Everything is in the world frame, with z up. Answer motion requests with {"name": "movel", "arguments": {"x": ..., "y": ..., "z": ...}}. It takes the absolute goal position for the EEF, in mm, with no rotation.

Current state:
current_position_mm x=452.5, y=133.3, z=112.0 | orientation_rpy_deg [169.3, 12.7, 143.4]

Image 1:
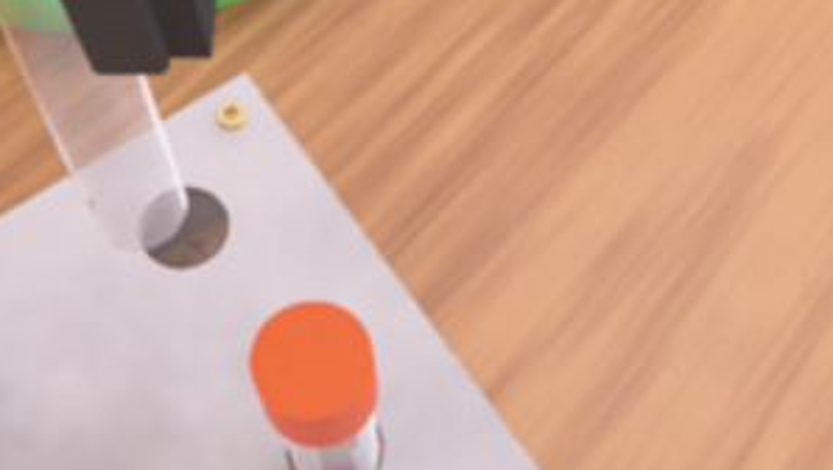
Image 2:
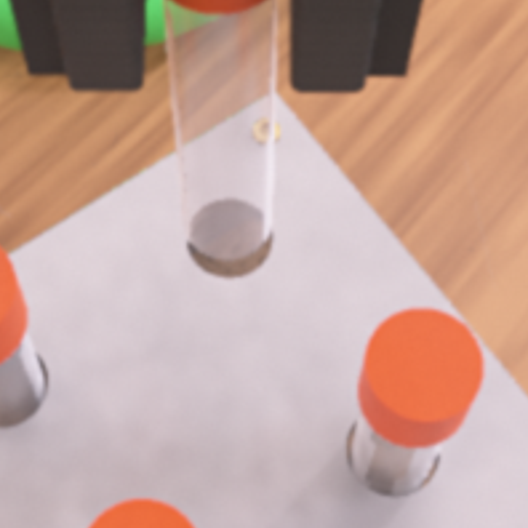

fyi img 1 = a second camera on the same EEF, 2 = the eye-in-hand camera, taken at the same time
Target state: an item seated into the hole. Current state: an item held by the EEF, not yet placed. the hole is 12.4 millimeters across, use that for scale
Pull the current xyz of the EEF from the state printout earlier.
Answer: x=452.5, y=133.3, z=112.0

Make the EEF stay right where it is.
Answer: {"name": "movel", "arguments": {"x": 452.5, "y": 133.3, "z": 112.0}}
